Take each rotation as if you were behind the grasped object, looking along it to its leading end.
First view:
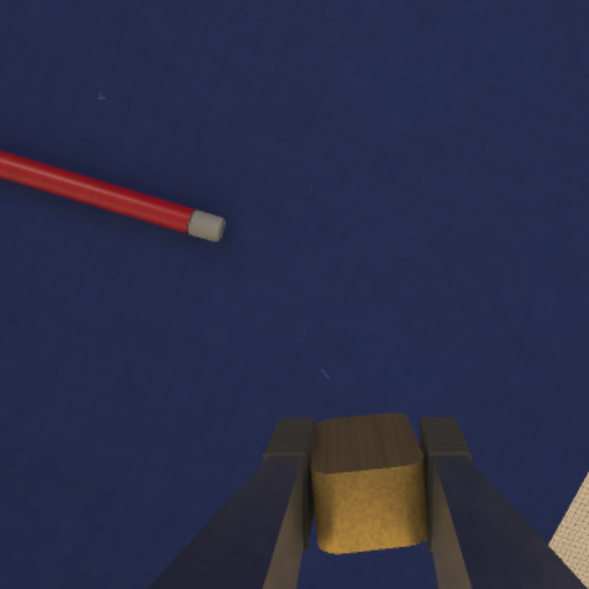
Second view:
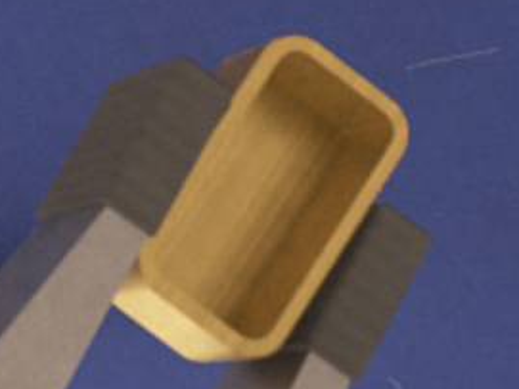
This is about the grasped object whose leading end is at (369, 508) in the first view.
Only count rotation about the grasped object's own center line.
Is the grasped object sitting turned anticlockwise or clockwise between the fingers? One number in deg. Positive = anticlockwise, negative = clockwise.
+3

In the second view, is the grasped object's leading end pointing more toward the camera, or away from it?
toward

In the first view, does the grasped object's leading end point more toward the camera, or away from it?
away

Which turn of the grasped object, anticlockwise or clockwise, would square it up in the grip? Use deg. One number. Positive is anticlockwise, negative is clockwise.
-3
